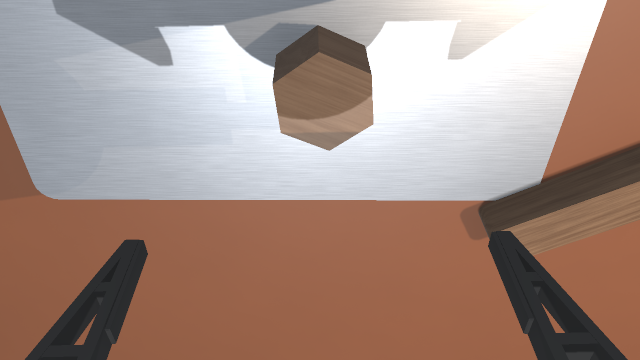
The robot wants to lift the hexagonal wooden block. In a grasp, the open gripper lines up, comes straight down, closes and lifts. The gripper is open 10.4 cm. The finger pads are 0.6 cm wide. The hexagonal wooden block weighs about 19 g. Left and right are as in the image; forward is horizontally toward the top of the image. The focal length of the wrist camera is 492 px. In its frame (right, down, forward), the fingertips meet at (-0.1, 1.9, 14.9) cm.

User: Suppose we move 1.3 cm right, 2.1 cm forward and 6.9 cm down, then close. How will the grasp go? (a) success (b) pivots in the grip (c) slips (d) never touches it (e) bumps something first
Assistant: a

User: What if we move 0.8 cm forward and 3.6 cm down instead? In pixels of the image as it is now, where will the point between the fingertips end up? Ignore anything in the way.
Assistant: (316, 152)

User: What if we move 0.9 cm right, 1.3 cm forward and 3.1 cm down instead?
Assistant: (344, 148)
